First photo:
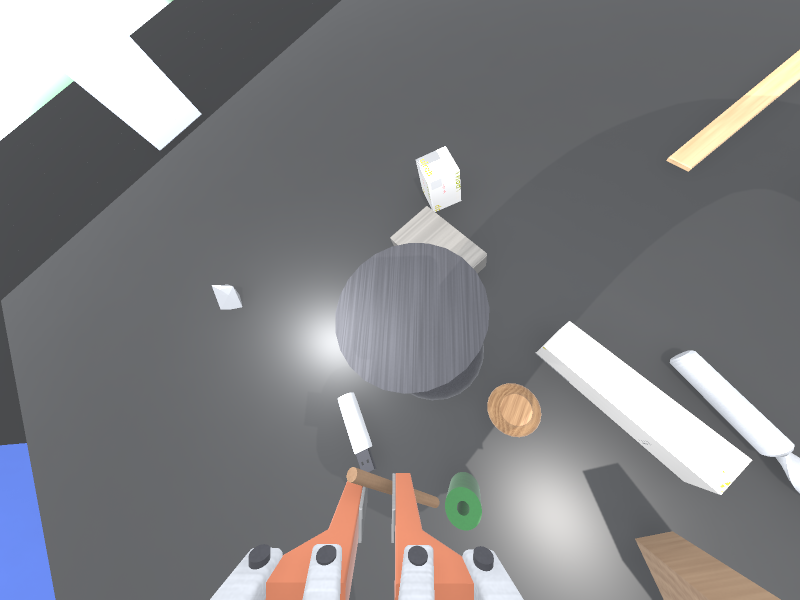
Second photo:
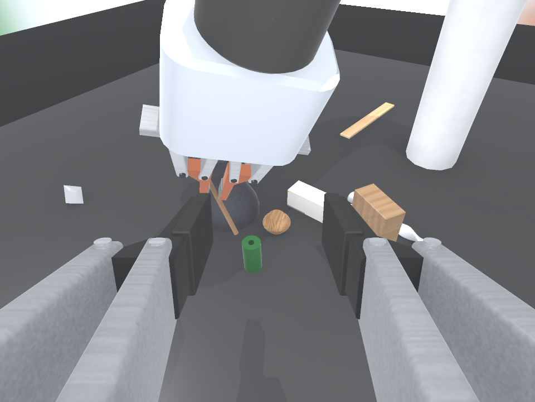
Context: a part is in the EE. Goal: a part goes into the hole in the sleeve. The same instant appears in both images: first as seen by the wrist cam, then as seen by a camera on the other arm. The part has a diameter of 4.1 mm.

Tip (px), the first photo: (435, 502)
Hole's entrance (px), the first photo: (463, 508)
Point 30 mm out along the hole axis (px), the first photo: (461, 536)
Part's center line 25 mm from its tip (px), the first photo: (406, 492)
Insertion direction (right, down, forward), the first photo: [0.23, 0.34, 0.91]
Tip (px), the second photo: (236, 233)
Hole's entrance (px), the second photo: (251, 242)
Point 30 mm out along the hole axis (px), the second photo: (249, 217)
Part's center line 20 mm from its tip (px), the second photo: (226, 214)
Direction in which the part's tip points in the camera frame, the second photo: [0.39, 0.84, 0.37]
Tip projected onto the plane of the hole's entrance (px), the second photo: (237, 241)
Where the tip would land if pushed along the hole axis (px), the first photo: (437, 495)
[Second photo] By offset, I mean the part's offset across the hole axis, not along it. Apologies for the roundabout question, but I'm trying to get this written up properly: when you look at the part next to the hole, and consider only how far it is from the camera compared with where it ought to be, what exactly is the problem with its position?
It's too far from the camera
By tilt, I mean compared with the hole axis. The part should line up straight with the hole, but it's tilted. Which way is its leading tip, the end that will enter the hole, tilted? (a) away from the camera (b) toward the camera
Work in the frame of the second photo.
b
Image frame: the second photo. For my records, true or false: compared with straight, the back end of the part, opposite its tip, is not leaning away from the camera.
False
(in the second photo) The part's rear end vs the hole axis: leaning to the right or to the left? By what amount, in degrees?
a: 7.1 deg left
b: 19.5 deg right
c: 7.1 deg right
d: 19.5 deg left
d
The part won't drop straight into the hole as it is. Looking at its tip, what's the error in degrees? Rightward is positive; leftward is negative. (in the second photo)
+19.5°
